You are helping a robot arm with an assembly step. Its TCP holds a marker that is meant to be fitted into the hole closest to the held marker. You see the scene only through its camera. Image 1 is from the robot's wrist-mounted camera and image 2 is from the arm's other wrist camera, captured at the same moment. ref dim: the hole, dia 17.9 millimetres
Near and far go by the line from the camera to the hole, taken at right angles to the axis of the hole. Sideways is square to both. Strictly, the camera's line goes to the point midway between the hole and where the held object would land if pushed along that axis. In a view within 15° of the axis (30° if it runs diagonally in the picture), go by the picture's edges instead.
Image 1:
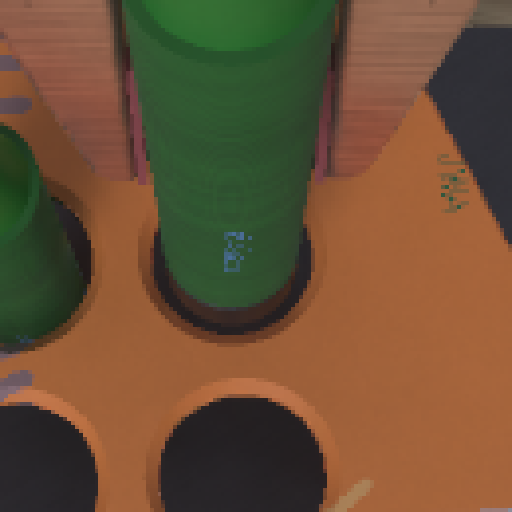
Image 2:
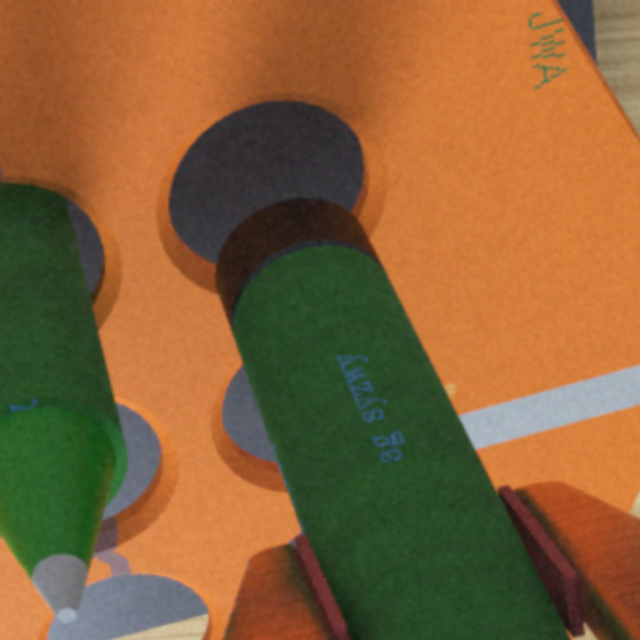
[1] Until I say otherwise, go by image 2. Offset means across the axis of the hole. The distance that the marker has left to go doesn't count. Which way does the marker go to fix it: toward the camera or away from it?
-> Toward the camera, 2.7 mm.

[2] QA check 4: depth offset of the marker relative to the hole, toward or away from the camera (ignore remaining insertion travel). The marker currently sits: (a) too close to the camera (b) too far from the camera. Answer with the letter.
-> b

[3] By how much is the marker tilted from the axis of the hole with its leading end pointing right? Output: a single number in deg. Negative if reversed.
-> 0
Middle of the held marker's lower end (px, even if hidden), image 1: [231, 263]
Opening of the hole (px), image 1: [232, 251]
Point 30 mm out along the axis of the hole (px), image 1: [231, 165]
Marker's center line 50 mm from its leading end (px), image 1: [230, 92]
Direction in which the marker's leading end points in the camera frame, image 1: [-0.01, 0.33, 0.95]
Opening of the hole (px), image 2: [272, 201]
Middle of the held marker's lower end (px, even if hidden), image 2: [290, 260]
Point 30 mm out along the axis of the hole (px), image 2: [358, 401]
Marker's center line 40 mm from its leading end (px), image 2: [420, 568]
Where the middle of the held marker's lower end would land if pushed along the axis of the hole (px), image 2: [276, 227]
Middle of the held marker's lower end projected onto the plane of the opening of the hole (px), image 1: [231, 276]
